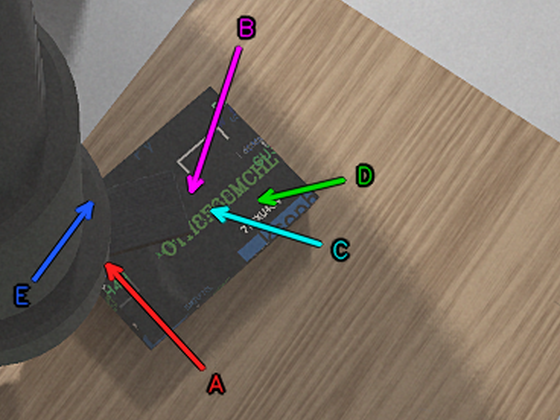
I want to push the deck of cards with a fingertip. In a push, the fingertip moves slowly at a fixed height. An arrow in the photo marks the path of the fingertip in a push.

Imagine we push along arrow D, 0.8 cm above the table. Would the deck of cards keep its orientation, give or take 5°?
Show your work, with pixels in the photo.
The push goes from (342, 180) to (260, 200).
In the photo, it goes mostly left.
The center of mass is at (180, 218).
The push's line passes through the center of mass.
Pushing left, through the center of mass, slides it with almost no turn.
Answer: Yes.
